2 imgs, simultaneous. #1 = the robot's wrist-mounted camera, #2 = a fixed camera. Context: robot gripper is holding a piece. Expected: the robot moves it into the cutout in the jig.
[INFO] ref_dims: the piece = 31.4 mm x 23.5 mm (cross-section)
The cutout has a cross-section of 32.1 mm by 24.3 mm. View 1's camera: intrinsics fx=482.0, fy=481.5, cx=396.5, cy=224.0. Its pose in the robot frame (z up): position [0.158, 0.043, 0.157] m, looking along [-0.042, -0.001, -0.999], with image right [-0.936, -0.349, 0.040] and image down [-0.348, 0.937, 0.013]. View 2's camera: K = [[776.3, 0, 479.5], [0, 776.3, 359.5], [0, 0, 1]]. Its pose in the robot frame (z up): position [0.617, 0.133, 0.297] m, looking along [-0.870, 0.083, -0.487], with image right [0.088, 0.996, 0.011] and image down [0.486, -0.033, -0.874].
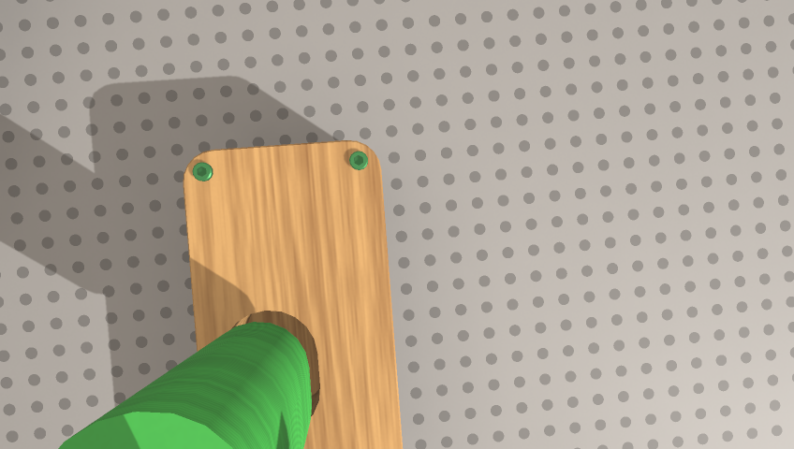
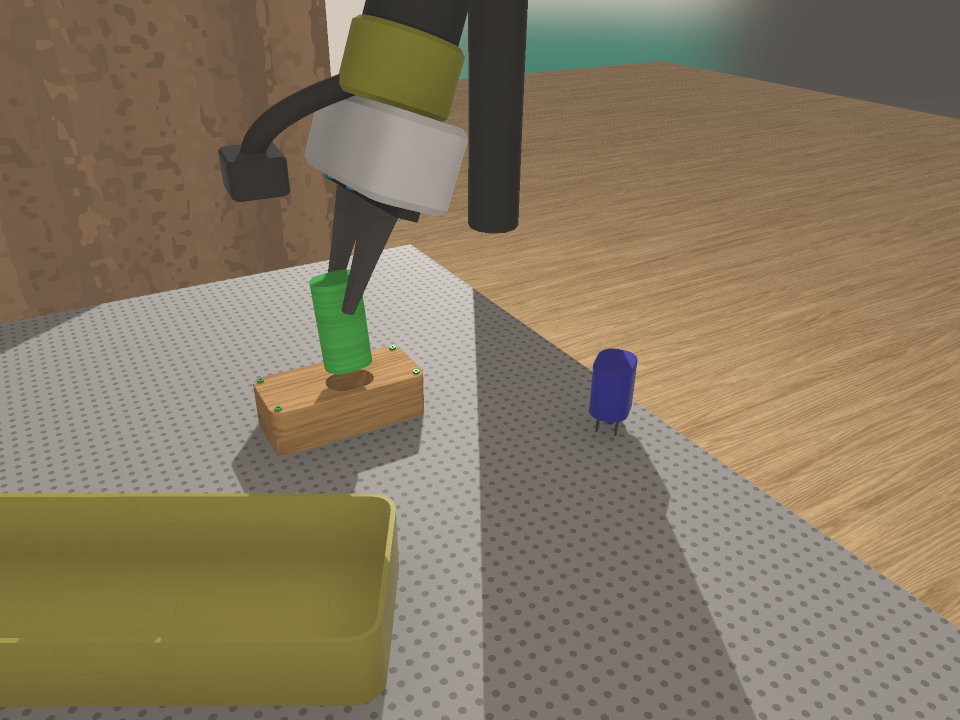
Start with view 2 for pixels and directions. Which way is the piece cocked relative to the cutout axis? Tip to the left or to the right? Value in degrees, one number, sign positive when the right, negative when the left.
+4.0
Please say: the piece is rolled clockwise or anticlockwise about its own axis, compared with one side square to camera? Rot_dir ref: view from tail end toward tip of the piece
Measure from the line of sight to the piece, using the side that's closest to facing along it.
Anticlockwise
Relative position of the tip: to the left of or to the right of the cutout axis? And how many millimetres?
0.0 mm
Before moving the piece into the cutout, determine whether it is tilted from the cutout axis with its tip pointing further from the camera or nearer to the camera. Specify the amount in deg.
Nearer, 2.0°
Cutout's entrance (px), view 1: [270, 373]
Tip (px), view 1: [258, 391]
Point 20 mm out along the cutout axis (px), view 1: [249, 404]
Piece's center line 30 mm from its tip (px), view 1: [222, 446]
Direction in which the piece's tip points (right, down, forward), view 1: [-0.09, 0.05, 0.99]
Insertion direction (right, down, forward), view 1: [-0.04, -0.01, 1.00]
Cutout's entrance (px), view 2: [349, 379]
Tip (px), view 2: [348, 363]
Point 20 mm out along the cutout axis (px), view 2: [347, 353]
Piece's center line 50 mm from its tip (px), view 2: [337, 293]
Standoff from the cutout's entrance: 12.3 mm
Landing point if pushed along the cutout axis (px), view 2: [349, 379]
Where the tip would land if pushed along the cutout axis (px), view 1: [270, 373]
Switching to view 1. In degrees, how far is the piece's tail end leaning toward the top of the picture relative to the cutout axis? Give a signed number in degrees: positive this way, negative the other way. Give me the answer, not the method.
+3.4
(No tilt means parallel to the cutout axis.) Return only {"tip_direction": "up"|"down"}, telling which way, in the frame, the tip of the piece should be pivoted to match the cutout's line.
{"tip_direction": "up"}
